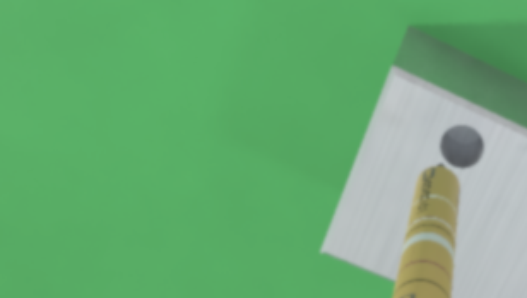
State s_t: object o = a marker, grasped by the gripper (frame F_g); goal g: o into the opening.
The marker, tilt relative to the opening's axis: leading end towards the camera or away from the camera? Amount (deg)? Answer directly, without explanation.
Away, 2°
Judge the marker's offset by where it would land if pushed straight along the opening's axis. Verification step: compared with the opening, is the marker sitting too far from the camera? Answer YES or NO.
YES
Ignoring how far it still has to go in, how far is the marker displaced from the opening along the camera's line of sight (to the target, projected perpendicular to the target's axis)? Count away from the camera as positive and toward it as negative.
+1.3 mm
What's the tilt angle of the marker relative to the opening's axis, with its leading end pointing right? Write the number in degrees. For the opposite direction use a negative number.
-1
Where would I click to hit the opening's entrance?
[462, 146]
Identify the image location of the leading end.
[441, 164]
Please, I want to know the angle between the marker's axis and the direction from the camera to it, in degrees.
18°
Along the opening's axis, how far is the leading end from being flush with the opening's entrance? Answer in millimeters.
13.8 mm
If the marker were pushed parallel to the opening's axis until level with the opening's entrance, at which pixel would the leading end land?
[444, 148]
